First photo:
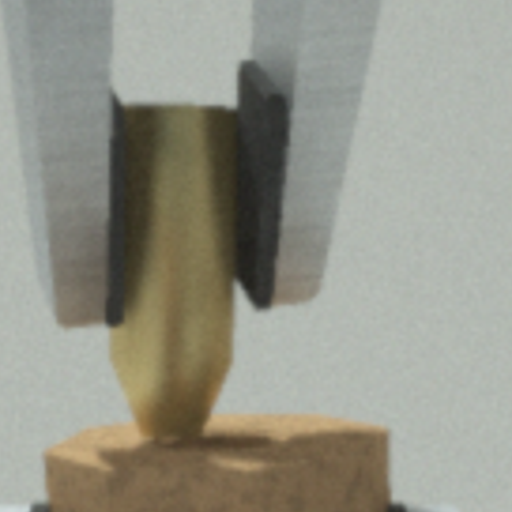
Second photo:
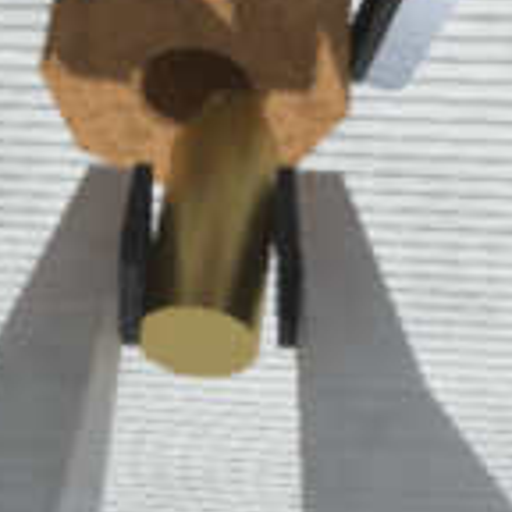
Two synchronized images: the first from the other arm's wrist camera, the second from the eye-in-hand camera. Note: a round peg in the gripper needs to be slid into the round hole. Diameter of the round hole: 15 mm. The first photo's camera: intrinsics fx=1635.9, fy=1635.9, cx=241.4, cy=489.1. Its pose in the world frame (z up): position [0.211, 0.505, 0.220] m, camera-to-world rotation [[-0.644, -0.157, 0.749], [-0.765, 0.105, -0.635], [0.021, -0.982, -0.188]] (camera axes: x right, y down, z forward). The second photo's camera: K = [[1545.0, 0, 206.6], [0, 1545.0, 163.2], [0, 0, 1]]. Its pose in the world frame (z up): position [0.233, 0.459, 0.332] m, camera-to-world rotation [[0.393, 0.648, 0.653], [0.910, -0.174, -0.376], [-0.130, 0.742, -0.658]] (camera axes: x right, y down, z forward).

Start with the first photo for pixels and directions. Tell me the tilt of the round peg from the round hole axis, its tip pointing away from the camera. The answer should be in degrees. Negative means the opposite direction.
-1
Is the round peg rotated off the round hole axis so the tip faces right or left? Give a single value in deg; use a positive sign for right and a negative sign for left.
-3
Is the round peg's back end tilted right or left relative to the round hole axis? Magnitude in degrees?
3 degrees right
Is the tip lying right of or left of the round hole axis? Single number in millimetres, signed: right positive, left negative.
-5.9
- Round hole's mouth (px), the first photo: (220, 438)
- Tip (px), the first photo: (171, 434)
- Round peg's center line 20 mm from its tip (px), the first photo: (172, 266)
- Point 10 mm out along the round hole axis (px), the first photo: (216, 355)
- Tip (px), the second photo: (235, 108)
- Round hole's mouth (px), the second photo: (194, 92)
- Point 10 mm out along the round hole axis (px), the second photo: (188, 148)
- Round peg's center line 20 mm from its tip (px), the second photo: (216, 223)
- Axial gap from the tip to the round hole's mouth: 0.7 mm
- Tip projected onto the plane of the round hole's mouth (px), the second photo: (235, 104)
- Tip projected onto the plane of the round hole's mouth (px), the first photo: (171, 440)
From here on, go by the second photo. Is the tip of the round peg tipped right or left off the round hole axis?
Right
